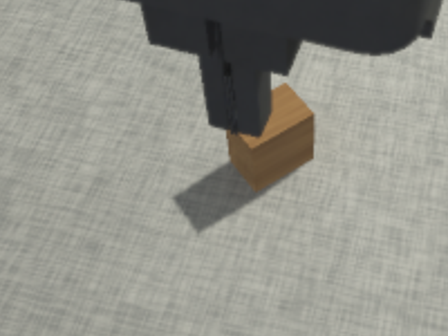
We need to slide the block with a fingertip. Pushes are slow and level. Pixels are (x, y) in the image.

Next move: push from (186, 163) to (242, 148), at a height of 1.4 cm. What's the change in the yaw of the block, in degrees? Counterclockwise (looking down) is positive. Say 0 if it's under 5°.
0
